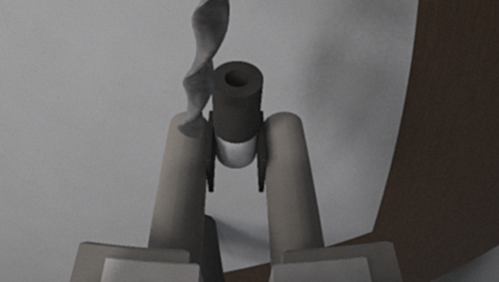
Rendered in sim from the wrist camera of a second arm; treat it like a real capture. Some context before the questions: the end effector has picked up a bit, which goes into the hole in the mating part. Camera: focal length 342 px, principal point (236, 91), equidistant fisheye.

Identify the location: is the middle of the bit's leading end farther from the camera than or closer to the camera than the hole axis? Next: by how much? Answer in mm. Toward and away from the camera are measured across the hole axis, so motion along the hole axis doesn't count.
18.8 mm closer

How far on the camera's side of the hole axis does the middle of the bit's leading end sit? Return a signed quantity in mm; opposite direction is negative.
18.8

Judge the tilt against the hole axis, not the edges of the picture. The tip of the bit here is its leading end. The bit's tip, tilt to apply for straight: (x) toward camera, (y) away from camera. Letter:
x

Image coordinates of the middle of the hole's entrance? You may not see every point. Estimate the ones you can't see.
(237, 78)

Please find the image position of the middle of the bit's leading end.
(189, 131)

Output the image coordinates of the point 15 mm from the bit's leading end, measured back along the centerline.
(200, 70)

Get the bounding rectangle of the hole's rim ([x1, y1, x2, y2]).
[224, 69, 249, 87]

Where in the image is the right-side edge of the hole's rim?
(249, 77)

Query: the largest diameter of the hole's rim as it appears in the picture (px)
25

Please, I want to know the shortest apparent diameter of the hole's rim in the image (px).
18

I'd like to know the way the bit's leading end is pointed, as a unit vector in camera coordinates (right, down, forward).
[-0.21, 0.64, 0.74]

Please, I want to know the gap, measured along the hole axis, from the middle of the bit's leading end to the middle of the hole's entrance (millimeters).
6.1

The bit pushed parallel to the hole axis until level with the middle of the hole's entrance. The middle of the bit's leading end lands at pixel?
(192, 151)
